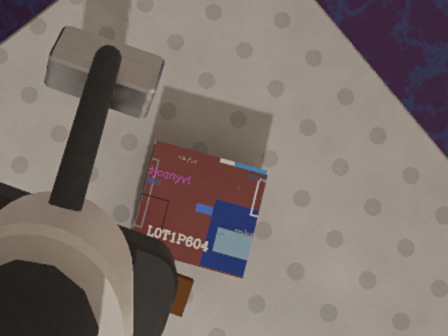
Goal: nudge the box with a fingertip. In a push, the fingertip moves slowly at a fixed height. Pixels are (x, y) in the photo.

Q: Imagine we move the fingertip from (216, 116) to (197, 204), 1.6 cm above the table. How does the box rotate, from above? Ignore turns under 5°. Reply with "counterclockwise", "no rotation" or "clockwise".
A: no rotation

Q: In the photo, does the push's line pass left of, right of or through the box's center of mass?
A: Through it

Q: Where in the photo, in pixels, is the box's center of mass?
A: (197, 207)

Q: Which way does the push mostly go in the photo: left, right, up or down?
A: down
